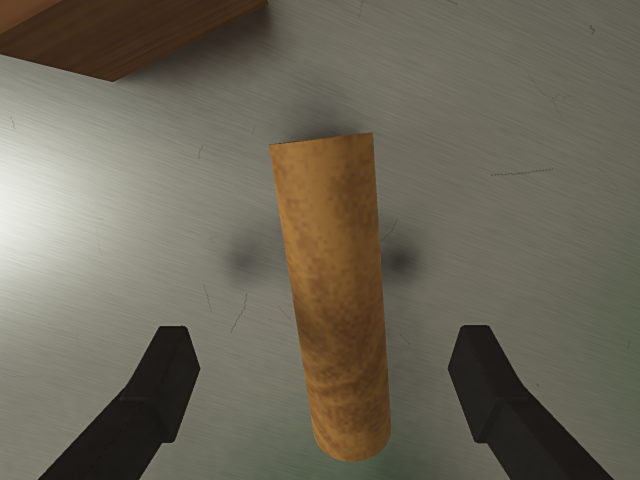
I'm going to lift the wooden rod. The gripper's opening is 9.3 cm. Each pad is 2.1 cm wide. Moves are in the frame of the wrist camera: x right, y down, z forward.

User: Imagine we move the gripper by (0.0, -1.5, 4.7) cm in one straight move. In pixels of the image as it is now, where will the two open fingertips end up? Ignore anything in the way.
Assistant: (230, 288) and (416, 287)

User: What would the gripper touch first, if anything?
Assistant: The table

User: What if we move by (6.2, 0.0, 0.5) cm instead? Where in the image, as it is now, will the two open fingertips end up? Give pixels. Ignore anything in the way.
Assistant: (363, 343) and (611, 343)

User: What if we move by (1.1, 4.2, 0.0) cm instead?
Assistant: (225, 465) and (483, 466)

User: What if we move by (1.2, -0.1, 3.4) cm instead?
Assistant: (248, 321) and (449, 320)

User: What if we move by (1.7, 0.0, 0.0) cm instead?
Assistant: (241, 348) and (499, 348)

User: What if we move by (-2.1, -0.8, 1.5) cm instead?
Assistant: (158, 316) and (386, 315)

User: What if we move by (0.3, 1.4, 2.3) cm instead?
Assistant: (221, 364) and (438, 364)
